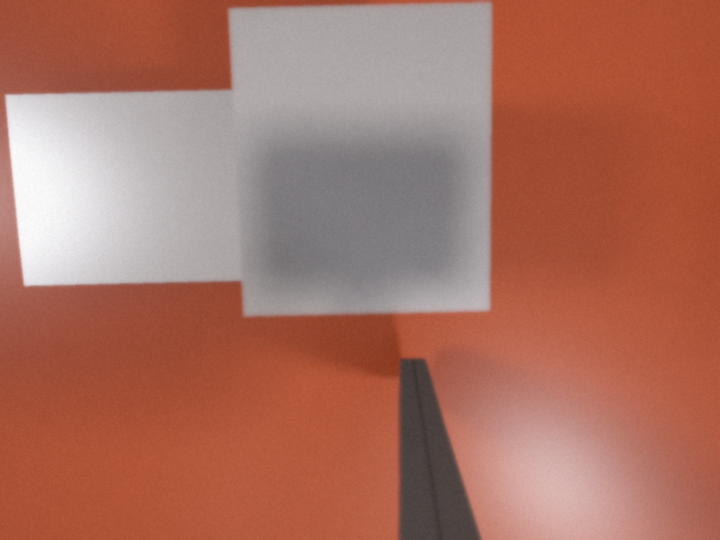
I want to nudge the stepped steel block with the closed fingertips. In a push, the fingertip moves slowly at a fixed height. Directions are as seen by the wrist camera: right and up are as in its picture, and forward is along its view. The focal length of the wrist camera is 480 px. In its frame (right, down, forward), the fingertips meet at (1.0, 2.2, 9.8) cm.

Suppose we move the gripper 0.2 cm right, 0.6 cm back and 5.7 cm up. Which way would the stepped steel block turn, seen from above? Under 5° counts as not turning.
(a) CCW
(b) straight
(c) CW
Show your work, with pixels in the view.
The push goes from (410, 376) to (425, 84).
In the view, it goes mostly up.
The center of mass is at (292, 183). Projected to the push's height, it's at (299, 187).
The push's line passes right of the center of mass.
Pushing up, right of the center of mass, turns it counterclockwise.
Answer: a

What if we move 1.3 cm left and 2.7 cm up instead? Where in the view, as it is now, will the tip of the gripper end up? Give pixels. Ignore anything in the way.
(348, 244)
